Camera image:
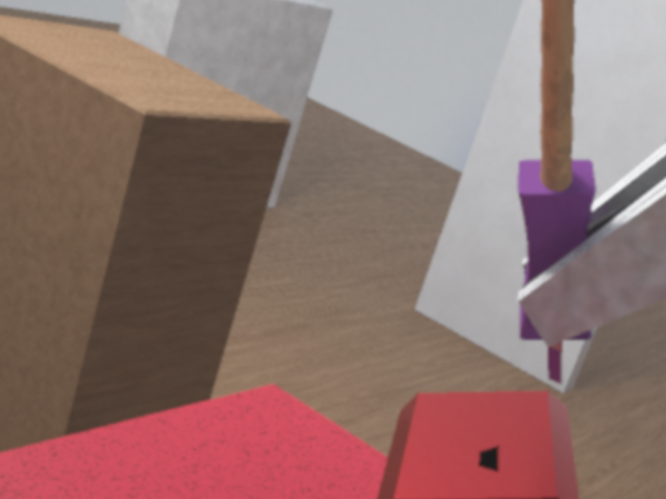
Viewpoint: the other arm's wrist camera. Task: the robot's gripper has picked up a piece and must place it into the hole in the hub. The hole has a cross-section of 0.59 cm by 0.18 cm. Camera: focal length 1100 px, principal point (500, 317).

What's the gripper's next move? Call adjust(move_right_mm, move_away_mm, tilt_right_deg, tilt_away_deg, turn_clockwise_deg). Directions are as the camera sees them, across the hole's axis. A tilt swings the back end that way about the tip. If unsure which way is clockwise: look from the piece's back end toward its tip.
adjust(-6.1, -5.1, -1, 13, -1)
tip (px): (554, 370)
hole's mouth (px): (488, 458)
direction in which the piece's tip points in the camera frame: [0.02, 0.86, 0.50]
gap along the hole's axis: 6 mm
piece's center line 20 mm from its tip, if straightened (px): (552, 154)
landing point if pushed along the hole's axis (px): (555, 435)
